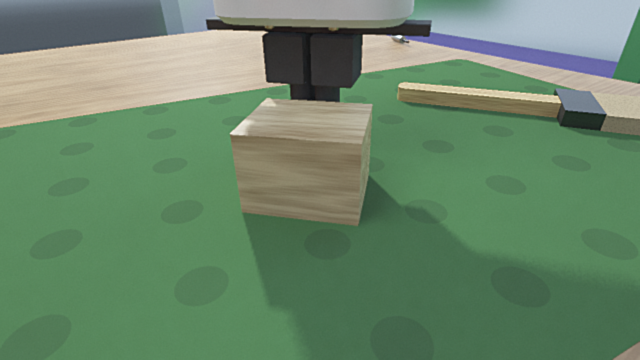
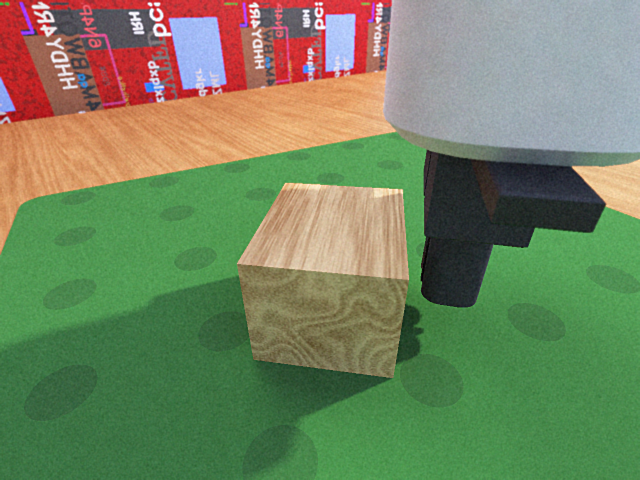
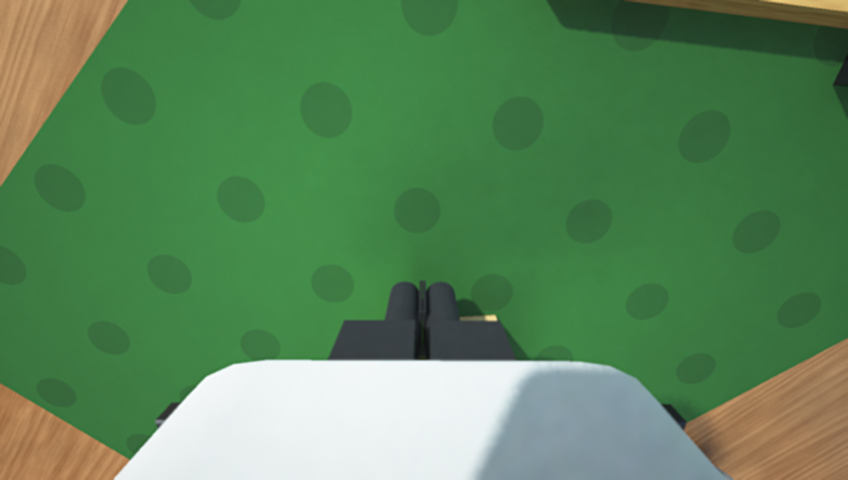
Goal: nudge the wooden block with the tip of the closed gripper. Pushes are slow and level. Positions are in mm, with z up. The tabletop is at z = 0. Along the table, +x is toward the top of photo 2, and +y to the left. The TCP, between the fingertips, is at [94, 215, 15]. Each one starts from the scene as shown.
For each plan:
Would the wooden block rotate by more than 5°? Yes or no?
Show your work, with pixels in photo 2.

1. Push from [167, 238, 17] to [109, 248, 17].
Center of mass: [333, 268]
Path: [367, 199] to [360, 258]
Looking along the push, its line passes 10 mm left of the center of mass.
Pushing on the left turns it clockwise.
Answer: Yes

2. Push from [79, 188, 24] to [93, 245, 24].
Center of mass: [333, 268]
Path: [541, 290] to [373, 268]
Looking along the push, its line passes 2 mm right of the center of mass.
That leaves almost no lever to turn it.
Answer: No

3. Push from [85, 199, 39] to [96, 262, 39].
Center of mass: [333, 268]
Path: [512, 245] to [328, 231]
The line of the push goes through the center of mass.
That leaves almost no lever to turn it.
Answer: No

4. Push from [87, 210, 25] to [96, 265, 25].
Center of mass: [333, 268]
Path: [471, 274] to [321, 261]
The line of the push goes through the center of mass.
That leaves almost no lever to turn it.
Answer: No

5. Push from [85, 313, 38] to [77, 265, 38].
Center of mass: [333, 268]
Path: [181, 252] to [321, 265]
Looking along the push, its line passes 19 mm right of the center of mass.
Pushing on the right turns it counterclockwise.
Answer: Yes
